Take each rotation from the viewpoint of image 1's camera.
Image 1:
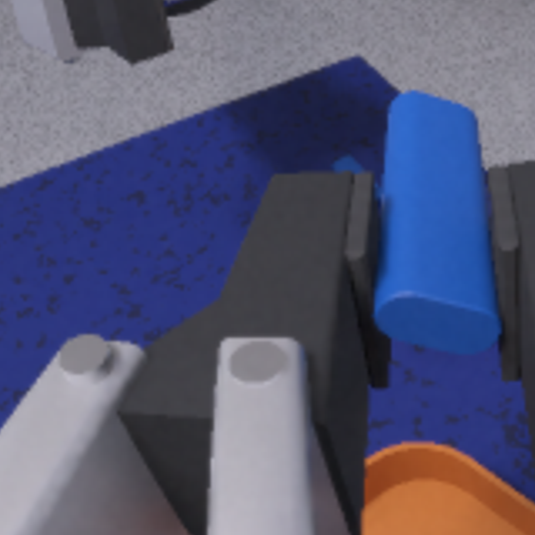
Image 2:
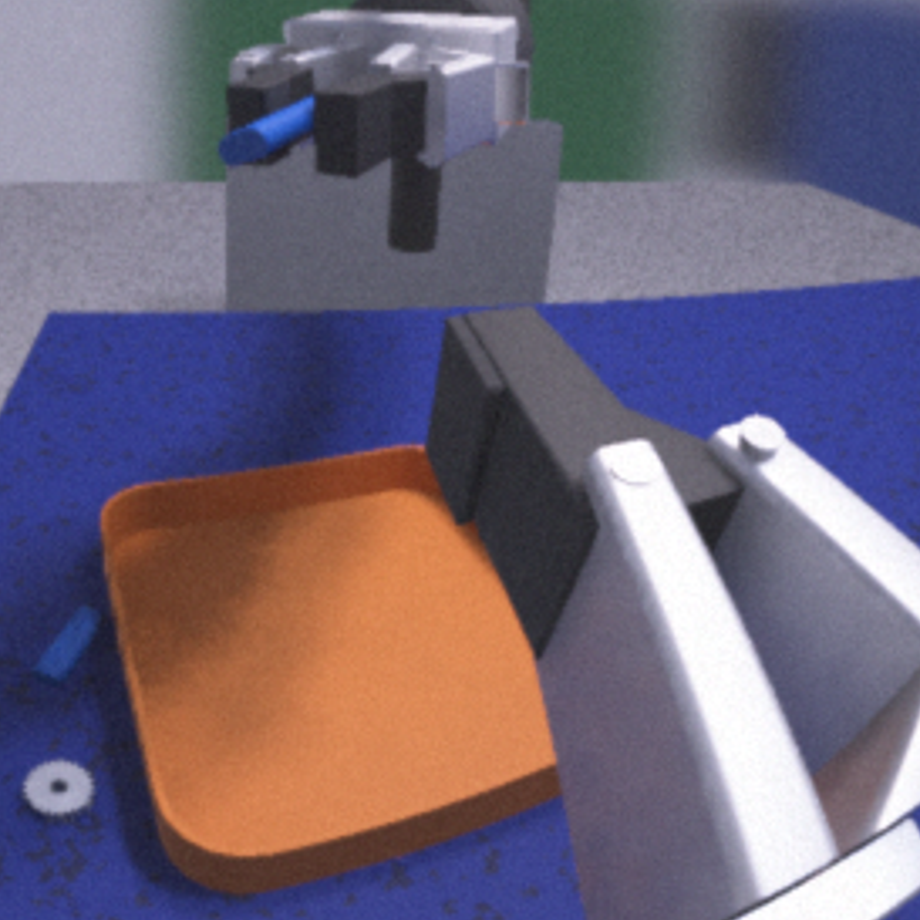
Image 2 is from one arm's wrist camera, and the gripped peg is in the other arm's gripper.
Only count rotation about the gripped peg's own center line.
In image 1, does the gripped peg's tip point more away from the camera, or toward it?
away

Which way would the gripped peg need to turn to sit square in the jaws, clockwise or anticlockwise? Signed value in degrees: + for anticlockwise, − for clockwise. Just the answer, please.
24
